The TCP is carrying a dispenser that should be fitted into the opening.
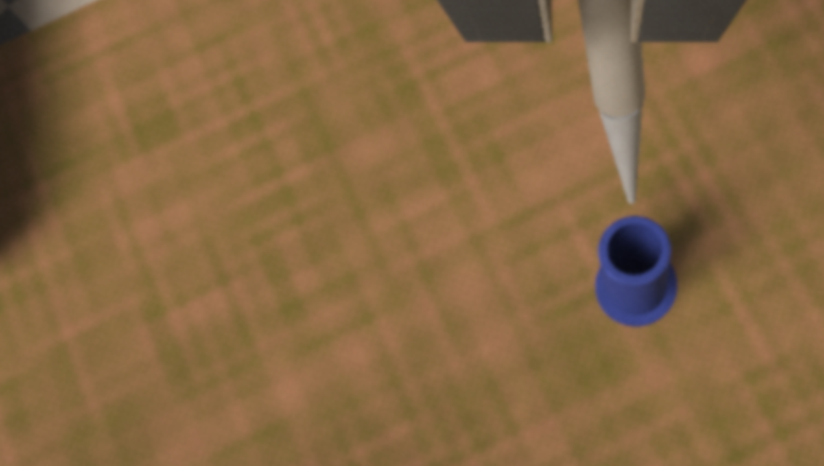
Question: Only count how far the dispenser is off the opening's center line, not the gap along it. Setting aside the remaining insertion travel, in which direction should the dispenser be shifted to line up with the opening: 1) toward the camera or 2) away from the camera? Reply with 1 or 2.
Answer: 1
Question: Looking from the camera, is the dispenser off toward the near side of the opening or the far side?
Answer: Far side
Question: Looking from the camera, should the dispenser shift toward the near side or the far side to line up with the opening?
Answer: Near side
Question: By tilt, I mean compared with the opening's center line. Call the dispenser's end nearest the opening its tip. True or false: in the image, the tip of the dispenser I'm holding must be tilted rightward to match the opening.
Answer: False
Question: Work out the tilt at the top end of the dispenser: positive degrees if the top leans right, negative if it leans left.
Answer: -2.0°
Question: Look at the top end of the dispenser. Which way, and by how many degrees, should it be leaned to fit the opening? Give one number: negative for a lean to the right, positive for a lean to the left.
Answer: -2.0°
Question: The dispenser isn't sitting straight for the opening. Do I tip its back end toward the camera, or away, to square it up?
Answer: Toward
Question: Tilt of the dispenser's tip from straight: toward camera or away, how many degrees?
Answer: Toward, 10.8°
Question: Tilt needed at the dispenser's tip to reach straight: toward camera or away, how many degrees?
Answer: Away, 10.8°
